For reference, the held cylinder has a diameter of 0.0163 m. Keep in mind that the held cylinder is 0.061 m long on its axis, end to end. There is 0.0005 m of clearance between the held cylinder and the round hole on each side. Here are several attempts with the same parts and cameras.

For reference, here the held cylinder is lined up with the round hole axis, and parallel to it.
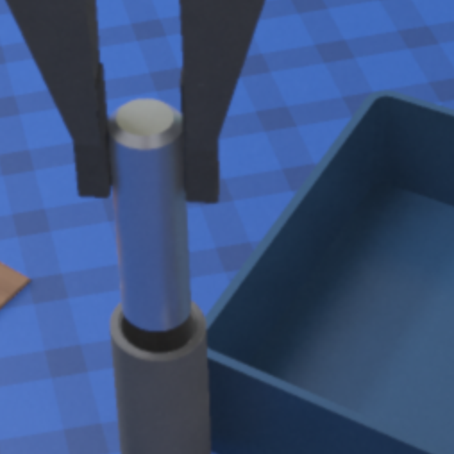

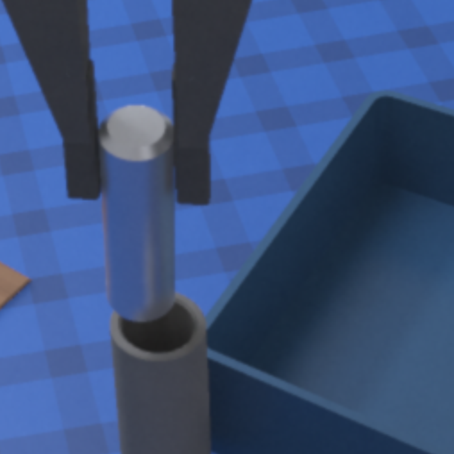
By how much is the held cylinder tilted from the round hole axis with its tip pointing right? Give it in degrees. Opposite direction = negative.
-1.5

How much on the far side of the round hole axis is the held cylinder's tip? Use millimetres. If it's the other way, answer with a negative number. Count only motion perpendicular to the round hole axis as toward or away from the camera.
4.0

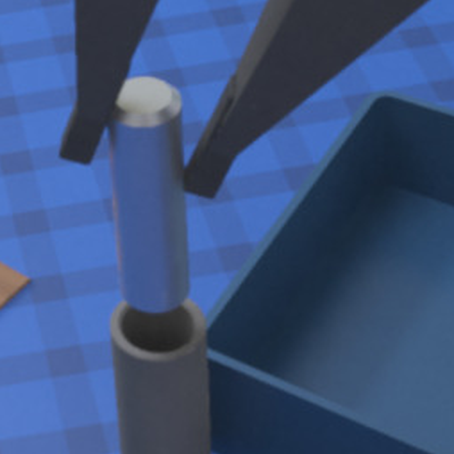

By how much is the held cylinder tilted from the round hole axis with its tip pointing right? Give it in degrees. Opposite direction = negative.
0.1

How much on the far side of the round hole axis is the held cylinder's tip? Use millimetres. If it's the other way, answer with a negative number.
-0.1

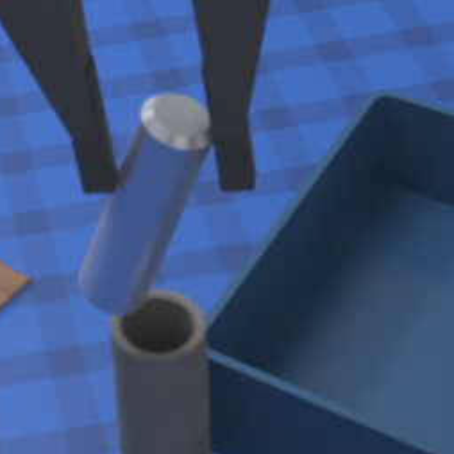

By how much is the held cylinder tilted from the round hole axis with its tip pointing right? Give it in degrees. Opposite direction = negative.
-17.2

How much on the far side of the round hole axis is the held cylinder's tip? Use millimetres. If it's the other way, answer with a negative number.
-1.6
